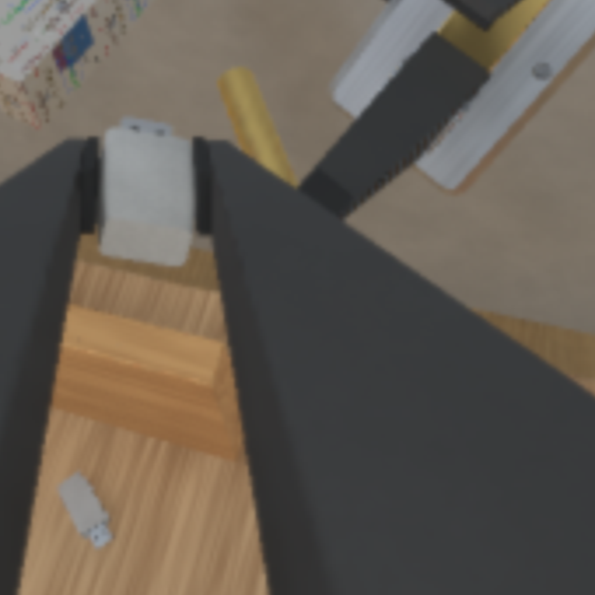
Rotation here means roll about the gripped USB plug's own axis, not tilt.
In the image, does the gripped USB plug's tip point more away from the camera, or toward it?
away
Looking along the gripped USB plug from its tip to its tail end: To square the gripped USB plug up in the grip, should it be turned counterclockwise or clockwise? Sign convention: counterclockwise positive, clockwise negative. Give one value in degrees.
-11
